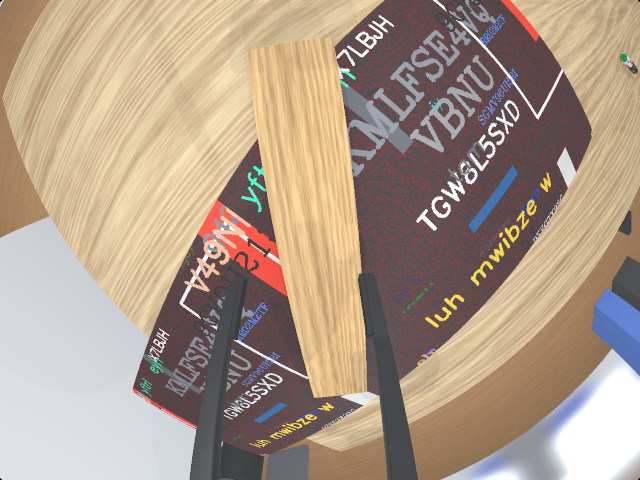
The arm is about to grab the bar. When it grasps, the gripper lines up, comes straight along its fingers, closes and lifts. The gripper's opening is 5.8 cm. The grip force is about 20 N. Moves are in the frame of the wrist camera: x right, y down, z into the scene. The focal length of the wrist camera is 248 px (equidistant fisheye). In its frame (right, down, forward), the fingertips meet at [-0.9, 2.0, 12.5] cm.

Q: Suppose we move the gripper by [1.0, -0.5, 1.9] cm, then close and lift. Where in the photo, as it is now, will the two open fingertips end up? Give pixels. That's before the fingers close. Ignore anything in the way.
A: [271, 266] and [370, 262]

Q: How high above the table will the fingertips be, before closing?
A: 1.1 cm

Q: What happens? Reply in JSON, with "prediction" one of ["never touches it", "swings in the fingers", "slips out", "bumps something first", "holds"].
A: {"prediction": "holds"}
